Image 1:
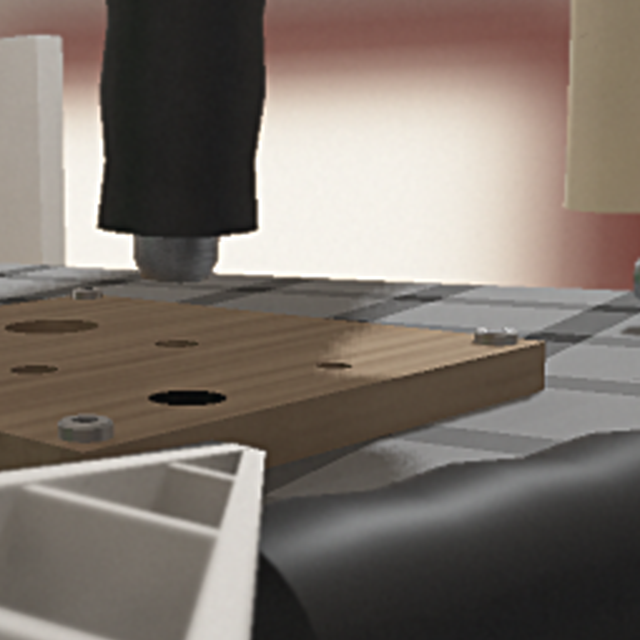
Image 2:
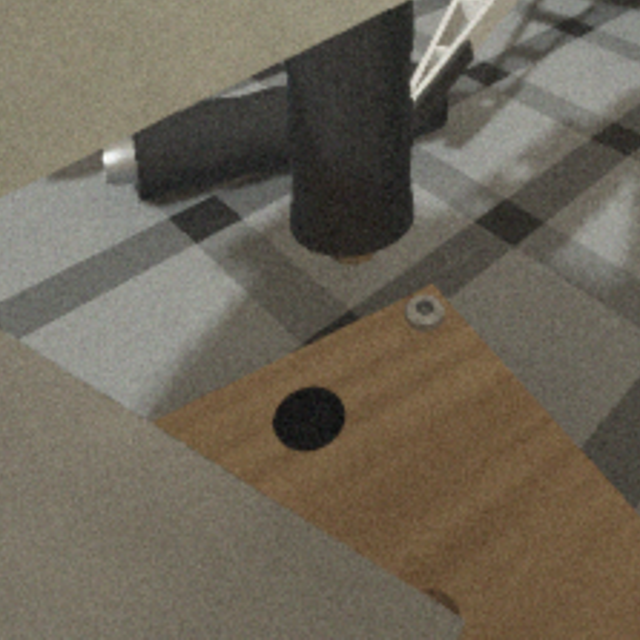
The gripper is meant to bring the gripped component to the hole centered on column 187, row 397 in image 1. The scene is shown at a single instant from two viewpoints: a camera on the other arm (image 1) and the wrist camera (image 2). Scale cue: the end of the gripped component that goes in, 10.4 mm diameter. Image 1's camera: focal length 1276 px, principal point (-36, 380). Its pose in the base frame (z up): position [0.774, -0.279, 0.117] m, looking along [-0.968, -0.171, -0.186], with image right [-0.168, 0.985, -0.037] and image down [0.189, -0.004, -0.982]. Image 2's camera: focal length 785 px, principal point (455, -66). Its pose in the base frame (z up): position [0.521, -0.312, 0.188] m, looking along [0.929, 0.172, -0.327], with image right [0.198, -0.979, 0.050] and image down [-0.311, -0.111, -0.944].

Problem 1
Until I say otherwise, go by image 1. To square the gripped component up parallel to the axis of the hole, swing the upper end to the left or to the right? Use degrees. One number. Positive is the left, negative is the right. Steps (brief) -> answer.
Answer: Tip at (174, 277)
20 mm back along its center line: (181, 108)
If it were straight, that would be at (173, 108)
The difference has a component of 7.4 px to the right
At about 8.61 px/mm, that's 7.4 / 8.61 = 0.9 mm
Its upper end leans asin(0.9 / 20) = 3° that way, so its tip points to the left
Answer: 3

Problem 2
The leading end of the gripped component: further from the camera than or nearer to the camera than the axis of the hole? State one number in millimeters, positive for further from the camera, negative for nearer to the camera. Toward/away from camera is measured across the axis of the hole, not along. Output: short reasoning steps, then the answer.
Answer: Image 1: tip at (174, 277), hole at (187, 397)
Image 2: tip at (353, 248), hole at (309, 417)
Let g be the gap along the axis, d the offset away from image 1's camera, and s the offset to the right in image 1
s ≈ -1.5 mm
In image 1 it looks 14.5 mm out along the axis: 0.98 g + 0.2 d = 14.5
In image 2 it looks 22.3 mm out along the axis: 0.64 g - 0.72 d + 0.29 s = 22.3
Solving: g = 18.0 mm, d = -15.6 mm
Answer: -15.6

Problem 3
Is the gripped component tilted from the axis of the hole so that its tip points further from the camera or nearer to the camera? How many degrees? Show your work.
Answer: If it were straight, the gripped component would be seen about 84° from end-on
It's seen about 81° from end-on
Its upper end leans 84 - 81 = 3° nearer to the camera, so its tip points further from the camera
Answer: further, 3°
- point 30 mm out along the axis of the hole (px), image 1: (186, 172)
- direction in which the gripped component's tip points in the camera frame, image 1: [0.00, 0.97, 0.23]
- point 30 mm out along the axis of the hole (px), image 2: (307, 253)
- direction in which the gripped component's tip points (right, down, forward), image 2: [-0.02, 0.96, 0.28]
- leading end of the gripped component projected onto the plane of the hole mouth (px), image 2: (352, 336)
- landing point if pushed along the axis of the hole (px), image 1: (175, 423)

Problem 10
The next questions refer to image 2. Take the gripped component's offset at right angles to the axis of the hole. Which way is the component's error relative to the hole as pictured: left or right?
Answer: Right

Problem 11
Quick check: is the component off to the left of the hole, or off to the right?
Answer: It's off to the right.

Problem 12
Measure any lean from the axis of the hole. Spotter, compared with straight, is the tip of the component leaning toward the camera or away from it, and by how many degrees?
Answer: Toward the camera, 3°
